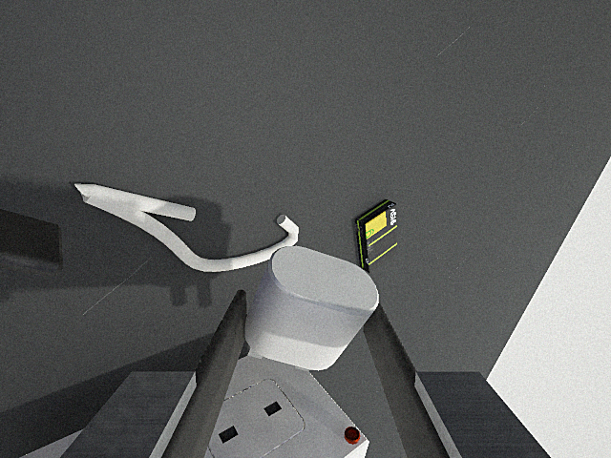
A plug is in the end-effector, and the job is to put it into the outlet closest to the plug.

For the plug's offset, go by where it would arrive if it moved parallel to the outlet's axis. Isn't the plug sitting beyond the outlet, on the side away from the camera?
Yes

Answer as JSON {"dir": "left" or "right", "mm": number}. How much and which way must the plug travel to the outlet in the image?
{"dir": "left", "mm": 10}

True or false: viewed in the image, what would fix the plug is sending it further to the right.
False

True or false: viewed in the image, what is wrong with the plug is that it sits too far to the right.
True

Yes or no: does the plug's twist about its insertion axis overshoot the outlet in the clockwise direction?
Yes

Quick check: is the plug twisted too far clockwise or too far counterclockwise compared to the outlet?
clockwise

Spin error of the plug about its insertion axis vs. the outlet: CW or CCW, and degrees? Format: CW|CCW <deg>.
CW 39

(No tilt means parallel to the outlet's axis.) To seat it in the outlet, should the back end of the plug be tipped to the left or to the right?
left

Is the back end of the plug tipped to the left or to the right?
right

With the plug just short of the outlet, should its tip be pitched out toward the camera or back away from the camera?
Out toward the camera
